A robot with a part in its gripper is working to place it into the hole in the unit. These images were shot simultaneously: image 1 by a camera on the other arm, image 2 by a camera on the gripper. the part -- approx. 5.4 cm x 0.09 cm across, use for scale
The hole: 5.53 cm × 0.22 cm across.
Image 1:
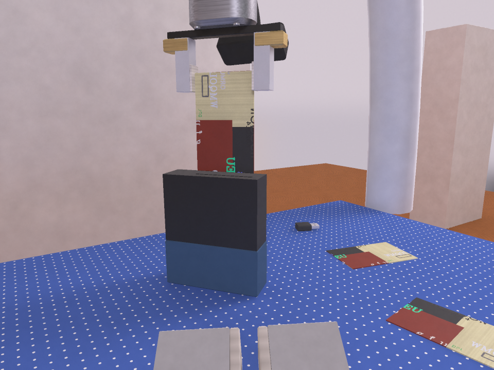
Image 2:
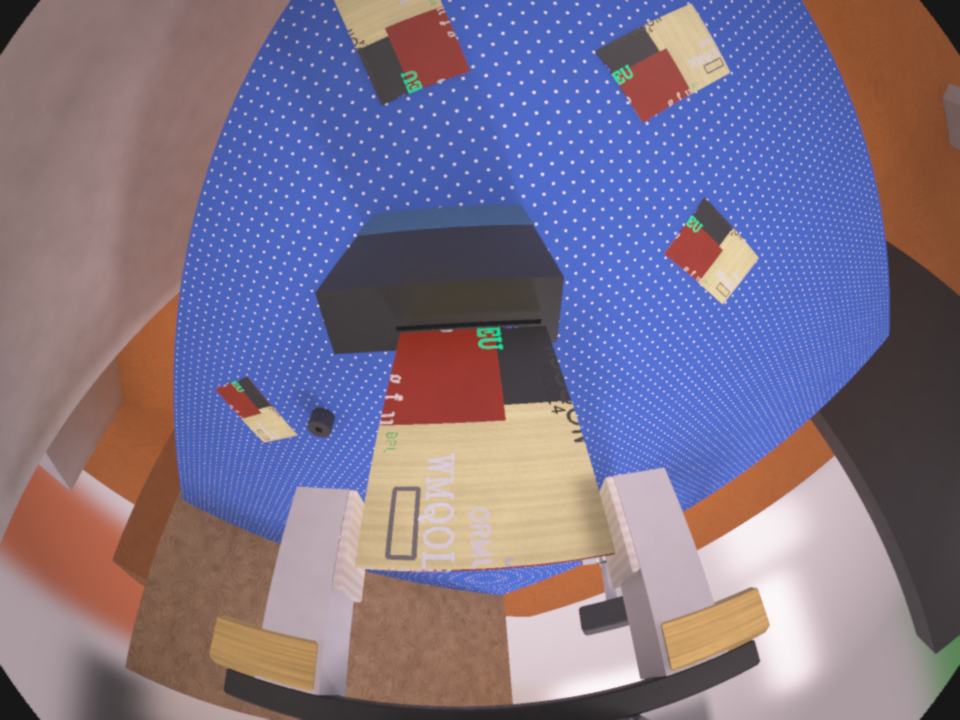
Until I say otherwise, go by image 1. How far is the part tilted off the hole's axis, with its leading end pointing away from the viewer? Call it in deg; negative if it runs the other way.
-1
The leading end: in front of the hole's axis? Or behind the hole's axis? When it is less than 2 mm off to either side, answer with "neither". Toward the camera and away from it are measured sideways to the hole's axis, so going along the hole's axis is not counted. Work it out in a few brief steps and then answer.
Image 1: leading end at (225, 171), hole at (223, 175)
Image 2: leading end at (473, 329), hole at (468, 324)
Let g be the gap along the axis, d the offset away from image 1's camera, and s the offset to the right in image 1
s ≈ 1.5 mm
In image 1 it looks 3.1 mm out along the axis: 0.98 g + 0.18 d = 3.1
In image 2 it looks 1.9 mm out along the axis: 0.54 g - 0.77 d - 0.34 s = 1.9
Solving: g = 3.3 mm, d = -0.8 mm
Answer: neither
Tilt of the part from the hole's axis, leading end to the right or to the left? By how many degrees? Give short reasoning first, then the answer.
Leading end at (225, 171)
50 mm back along its center line: (224, 114)
If it were straight, that would be at (224, 114)
The difference has a component of 0.1 px to the right
At about 1.16 px/mm, that's 0.1 / 1.16 = 0.1 mm
Its tail end leans asin(0.1 / 50) = 0° that way
Answer: 0°
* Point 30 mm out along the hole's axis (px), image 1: (222, 141)
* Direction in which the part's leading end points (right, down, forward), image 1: [0.00, 0.98, 0.19]
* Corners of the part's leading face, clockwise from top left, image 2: (404, 332), (542, 325), (541, 327), (404, 334)
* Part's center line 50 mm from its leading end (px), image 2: (478, 435)
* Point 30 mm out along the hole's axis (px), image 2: (470, 377)
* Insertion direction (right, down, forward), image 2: [-0.05, -0.62, 0.78]
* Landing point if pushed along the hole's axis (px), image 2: (472, 324)
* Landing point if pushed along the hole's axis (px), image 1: (225, 175)
